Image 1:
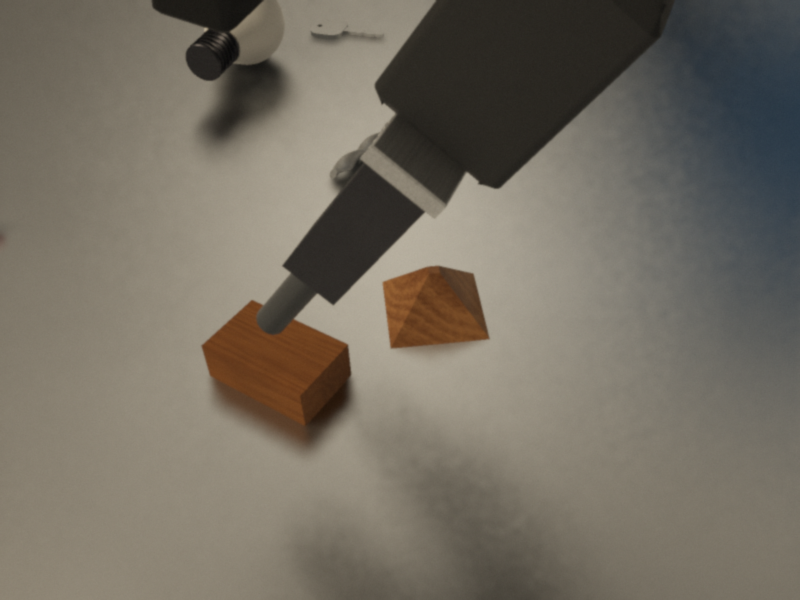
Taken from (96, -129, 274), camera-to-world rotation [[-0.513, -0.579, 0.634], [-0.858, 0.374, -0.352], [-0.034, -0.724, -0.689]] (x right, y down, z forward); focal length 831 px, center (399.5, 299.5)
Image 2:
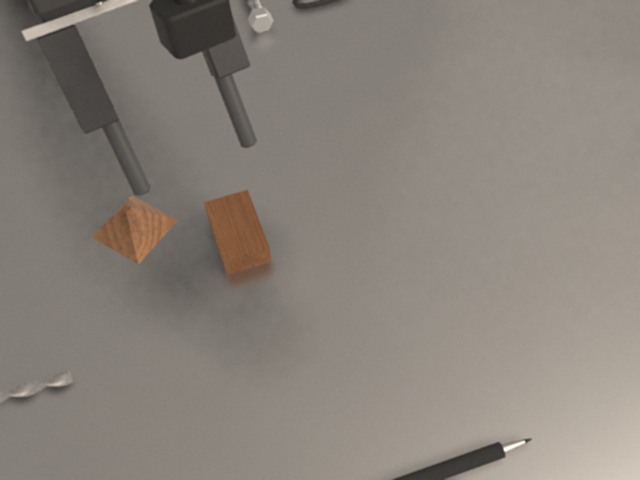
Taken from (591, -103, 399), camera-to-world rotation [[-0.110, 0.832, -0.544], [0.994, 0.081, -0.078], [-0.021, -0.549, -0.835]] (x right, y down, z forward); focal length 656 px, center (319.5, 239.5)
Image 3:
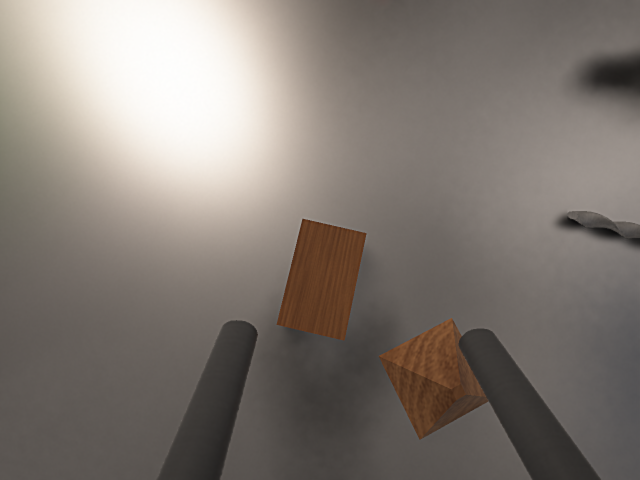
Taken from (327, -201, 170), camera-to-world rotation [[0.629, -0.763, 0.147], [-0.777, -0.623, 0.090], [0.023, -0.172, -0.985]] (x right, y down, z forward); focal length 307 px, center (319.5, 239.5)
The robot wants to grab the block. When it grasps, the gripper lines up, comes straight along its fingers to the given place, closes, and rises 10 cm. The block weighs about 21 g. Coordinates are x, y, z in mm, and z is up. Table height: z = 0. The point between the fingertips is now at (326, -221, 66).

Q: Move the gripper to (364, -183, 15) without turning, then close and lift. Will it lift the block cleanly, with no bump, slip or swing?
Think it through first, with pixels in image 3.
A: Open fingertips: (268, 213) and (393, 218)
Their height above the table: 15 mm
Way in: clear.
The fingers overlap it by 10 mm from their tips.
They meet a corner or a slope.
That's too steep for friction to hold.
Answer: No.
